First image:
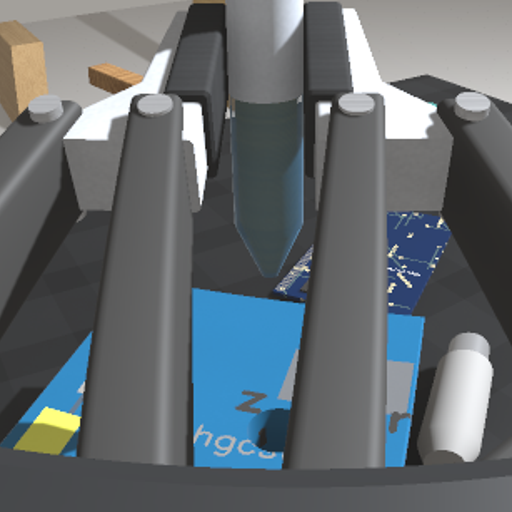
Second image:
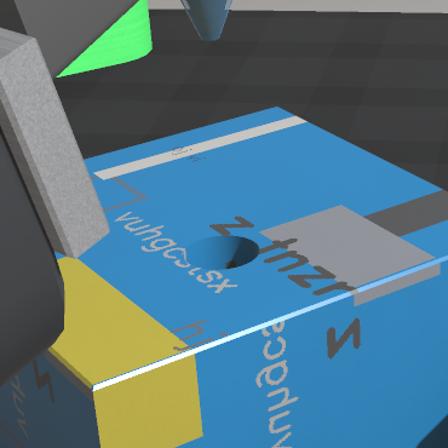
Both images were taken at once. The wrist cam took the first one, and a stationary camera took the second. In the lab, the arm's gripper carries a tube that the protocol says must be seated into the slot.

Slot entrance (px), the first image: [279, 429]
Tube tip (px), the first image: [270, 273]
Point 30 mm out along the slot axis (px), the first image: [277, 323]
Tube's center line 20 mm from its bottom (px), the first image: [268, 179]
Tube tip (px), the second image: [210, 38]
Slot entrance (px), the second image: [221, 252]
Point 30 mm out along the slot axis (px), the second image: [208, 98]
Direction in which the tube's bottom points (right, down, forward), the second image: [0.02, 0.88, 0.47]
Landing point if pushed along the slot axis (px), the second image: [227, 244]
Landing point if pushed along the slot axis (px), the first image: [273, 421]
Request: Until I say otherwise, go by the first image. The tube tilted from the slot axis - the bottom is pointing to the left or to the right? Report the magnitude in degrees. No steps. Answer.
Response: 0°
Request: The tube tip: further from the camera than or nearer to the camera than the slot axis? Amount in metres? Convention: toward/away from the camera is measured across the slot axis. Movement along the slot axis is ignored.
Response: 0.003 m further
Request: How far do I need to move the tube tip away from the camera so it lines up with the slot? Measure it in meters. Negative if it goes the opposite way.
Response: -0.003
